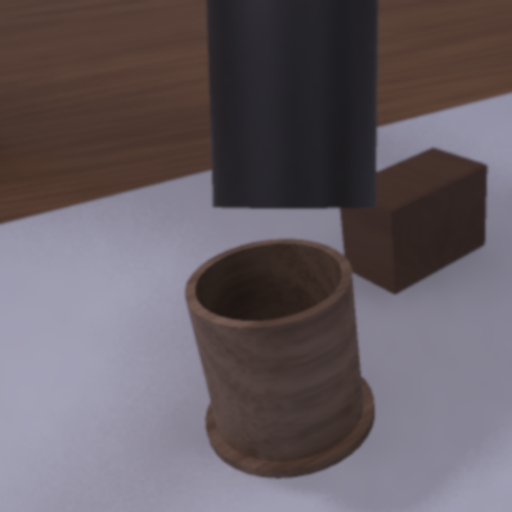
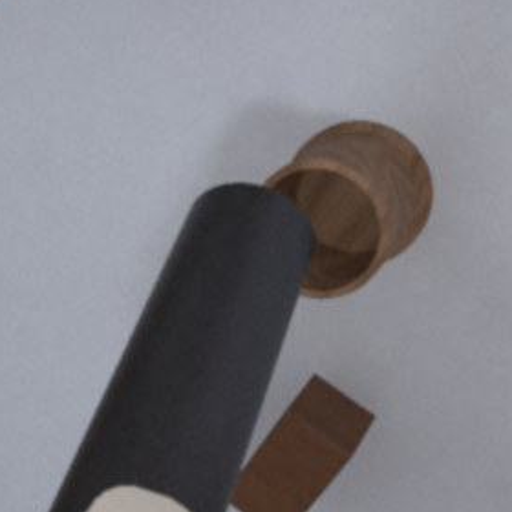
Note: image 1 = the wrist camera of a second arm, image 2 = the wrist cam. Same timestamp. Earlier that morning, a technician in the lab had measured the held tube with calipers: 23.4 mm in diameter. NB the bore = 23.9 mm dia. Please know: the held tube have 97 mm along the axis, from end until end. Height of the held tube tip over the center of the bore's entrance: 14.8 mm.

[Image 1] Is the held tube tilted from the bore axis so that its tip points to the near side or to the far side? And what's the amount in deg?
near side, 24°
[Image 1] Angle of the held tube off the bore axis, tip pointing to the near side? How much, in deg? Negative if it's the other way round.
24
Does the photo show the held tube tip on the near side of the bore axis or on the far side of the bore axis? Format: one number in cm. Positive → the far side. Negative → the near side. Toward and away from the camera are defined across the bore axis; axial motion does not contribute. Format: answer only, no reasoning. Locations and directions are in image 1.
-0.60
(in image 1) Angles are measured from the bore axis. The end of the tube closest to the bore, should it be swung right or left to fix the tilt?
It should be swung right.
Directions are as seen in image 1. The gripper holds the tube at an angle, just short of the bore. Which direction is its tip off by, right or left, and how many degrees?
Left, 8 degrees
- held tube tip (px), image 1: (294, 206)
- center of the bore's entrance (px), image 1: (268, 279)
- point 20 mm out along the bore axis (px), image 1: (249, 162)
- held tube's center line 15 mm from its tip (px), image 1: (293, 98)
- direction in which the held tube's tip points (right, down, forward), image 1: [0.00, 0.98, 0.19]
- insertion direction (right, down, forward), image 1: [0.09, 0.81, 0.58]
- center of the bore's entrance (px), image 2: (316, 231)
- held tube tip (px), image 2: (249, 235)
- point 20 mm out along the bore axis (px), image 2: (281, 262)
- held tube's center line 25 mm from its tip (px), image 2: (210, 334)
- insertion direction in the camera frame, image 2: [0.48, -0.38, 0.79]
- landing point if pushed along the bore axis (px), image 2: (276, 214)
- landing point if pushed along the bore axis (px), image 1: (306, 293)
